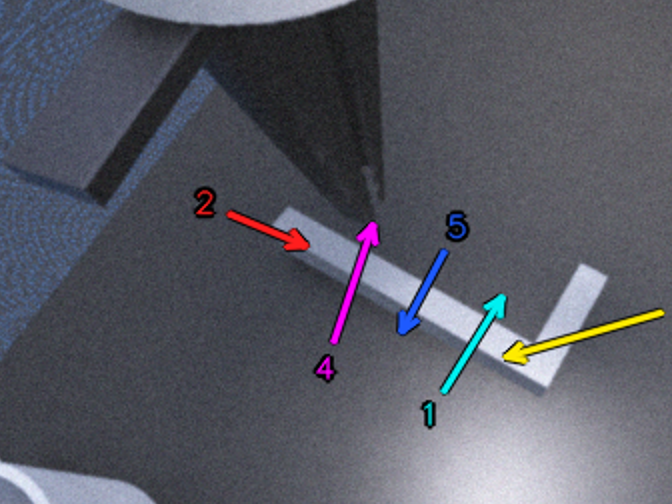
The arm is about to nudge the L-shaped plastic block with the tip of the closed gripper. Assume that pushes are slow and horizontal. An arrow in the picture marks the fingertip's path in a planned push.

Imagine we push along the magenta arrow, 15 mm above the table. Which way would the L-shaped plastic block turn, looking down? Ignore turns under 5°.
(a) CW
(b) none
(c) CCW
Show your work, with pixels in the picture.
The push goes from [333, 341] to [372, 225].
In the picture, it goes mostly up.
The center of mass is at [449, 305].
The push's line passes left of the center of mass.
Pushing up, left of the center of mass, turns it clockwise.
Answer: a
